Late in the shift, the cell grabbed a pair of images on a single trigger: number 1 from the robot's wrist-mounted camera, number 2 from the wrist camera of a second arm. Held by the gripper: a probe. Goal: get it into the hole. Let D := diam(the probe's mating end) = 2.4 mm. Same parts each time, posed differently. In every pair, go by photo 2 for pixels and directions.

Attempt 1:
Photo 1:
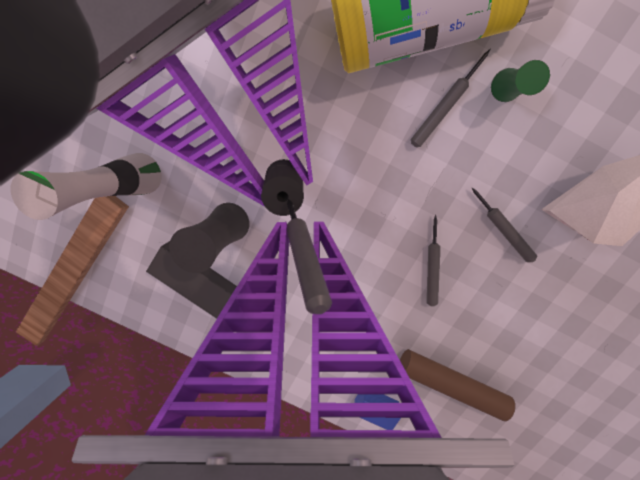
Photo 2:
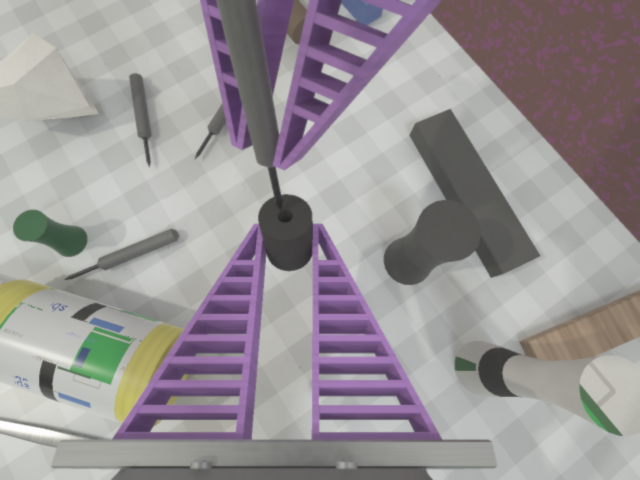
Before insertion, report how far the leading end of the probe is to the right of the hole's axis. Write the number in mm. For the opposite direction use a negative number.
-1.2
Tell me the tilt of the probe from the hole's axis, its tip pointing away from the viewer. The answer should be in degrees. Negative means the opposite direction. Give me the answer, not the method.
-11

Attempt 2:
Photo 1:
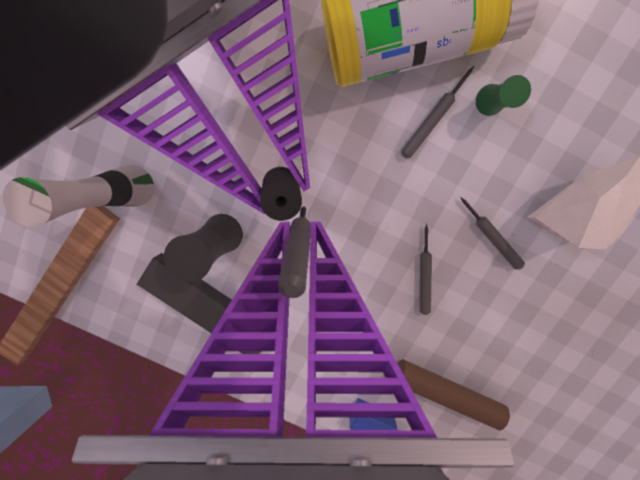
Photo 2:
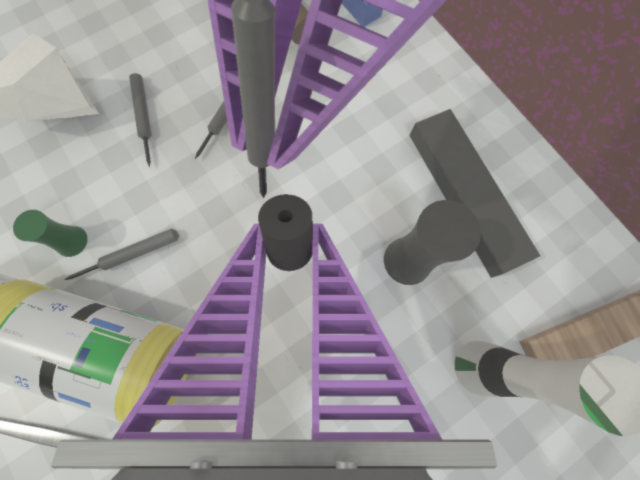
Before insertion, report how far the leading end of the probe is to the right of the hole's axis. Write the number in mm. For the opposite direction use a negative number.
-5.9
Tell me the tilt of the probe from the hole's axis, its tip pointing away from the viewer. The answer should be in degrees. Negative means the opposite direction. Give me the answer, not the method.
4

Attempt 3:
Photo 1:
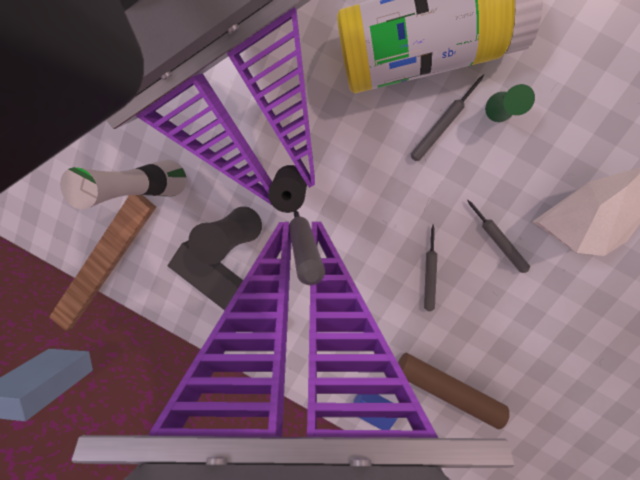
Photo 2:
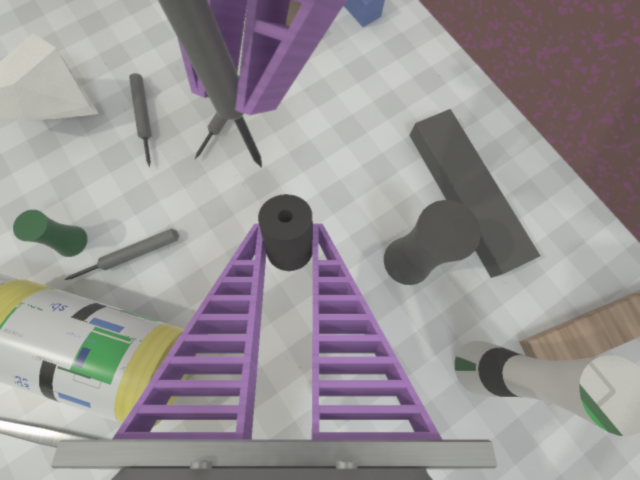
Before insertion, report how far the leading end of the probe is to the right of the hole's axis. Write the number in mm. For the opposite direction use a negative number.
-4.6

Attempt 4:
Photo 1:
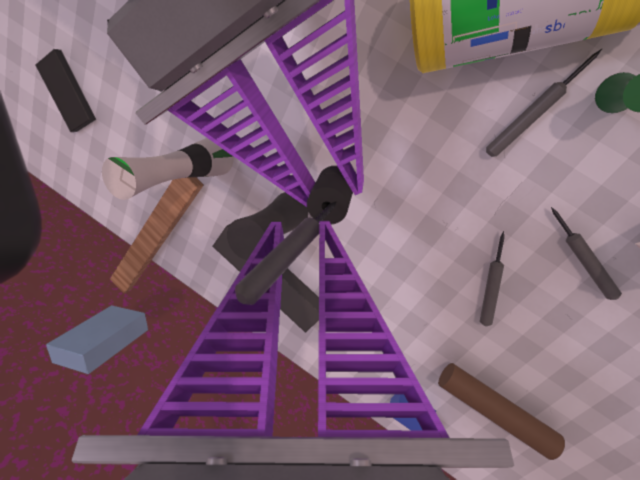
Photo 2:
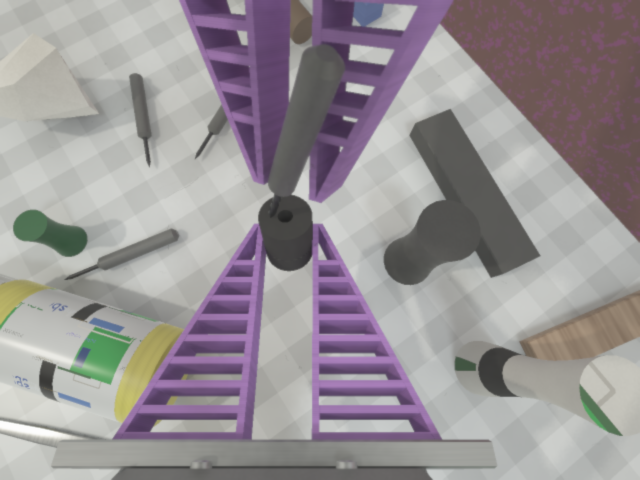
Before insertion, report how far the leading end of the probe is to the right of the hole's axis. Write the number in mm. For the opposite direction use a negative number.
-4.7
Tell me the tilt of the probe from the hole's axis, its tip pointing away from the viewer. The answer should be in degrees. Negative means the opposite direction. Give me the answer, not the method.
10

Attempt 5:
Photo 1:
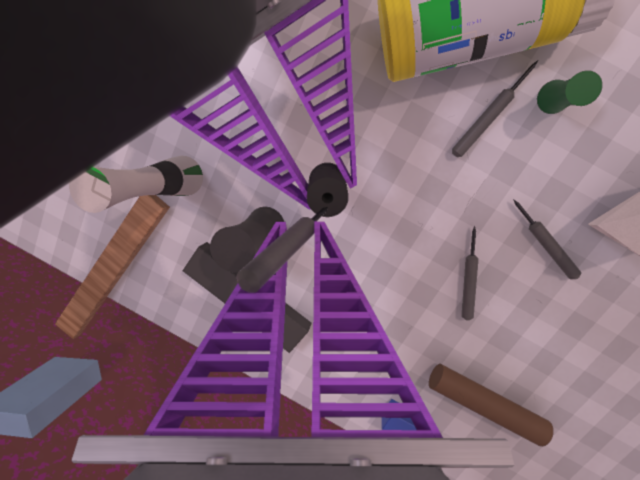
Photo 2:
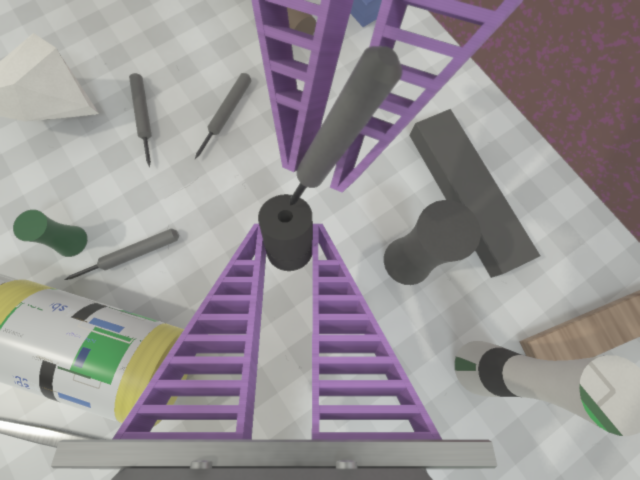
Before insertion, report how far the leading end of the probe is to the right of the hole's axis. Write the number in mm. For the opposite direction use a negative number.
2.0
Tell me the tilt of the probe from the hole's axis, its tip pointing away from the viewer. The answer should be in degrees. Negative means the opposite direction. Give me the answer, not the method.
14

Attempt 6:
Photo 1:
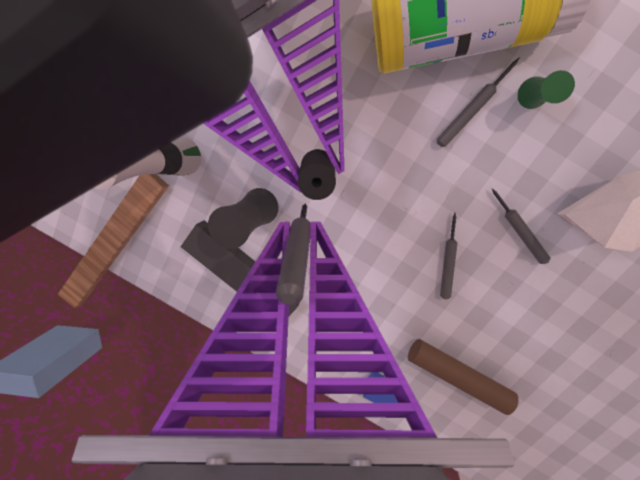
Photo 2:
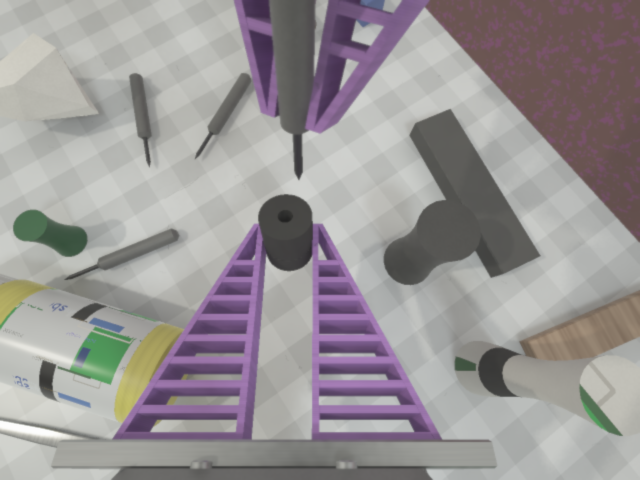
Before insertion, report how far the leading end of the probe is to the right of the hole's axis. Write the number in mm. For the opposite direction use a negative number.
5.1
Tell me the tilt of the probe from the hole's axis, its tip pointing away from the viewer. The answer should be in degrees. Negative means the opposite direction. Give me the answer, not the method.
1
